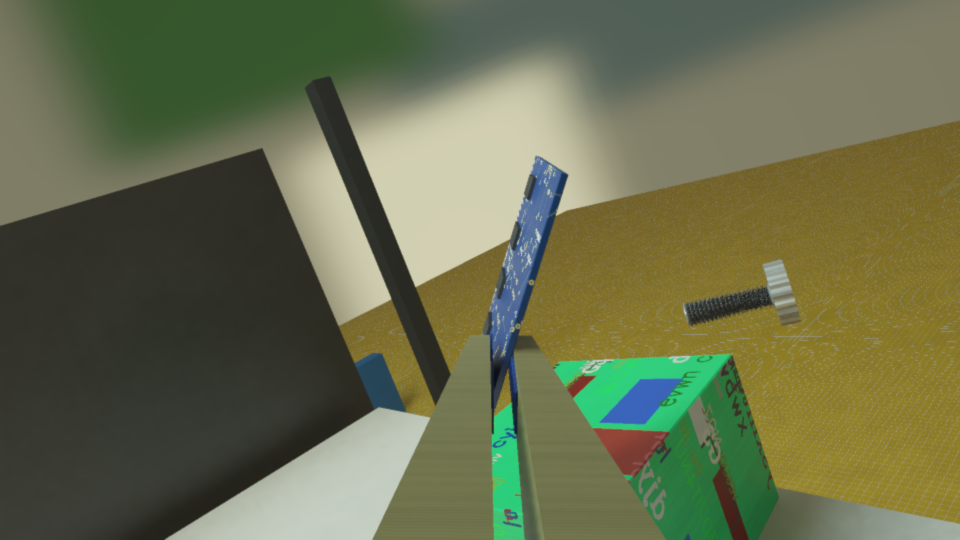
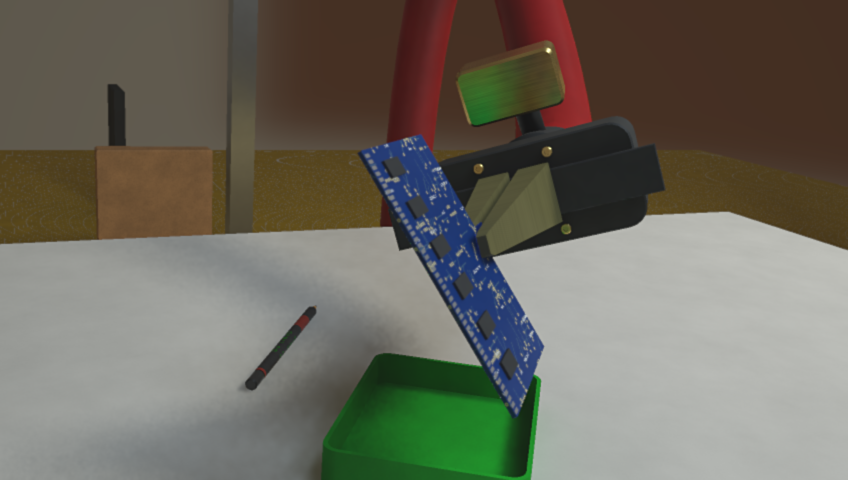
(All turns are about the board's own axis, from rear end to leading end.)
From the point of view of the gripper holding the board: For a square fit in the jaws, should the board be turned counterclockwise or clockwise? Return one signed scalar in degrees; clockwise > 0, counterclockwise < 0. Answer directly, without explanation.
-16
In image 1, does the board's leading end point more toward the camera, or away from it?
away
